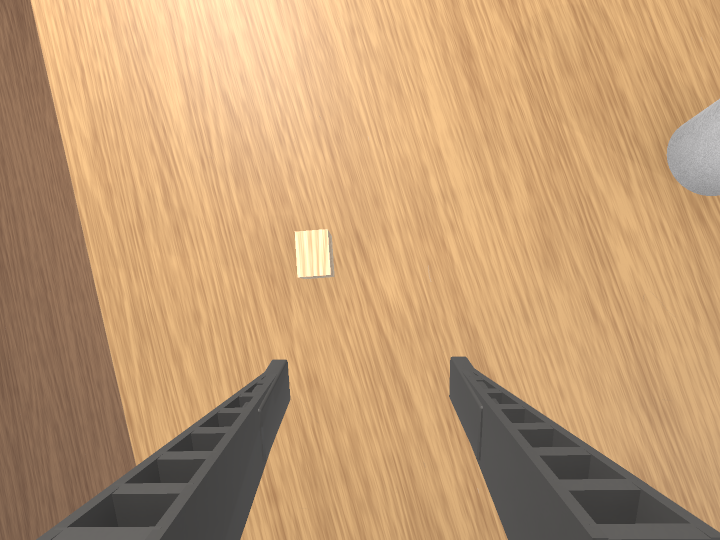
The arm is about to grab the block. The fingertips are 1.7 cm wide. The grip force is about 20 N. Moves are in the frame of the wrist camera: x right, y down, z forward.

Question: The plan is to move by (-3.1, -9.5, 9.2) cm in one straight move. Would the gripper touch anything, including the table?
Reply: No

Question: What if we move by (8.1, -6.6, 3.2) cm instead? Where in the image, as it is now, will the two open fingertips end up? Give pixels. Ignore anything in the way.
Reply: (450, 238) and (581, 234)

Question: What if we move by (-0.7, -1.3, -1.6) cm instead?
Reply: (263, 362) and (444, 359)

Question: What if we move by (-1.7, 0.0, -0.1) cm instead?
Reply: (249, 380) and (410, 377)

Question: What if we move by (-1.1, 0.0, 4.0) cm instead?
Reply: (286, 355) and (410, 353)

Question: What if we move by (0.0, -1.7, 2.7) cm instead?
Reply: (300, 331) and (434, 328)

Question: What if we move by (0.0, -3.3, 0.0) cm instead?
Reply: (289, 306) and (449, 303)

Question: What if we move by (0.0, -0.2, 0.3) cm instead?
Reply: (290, 373) and (447, 370)
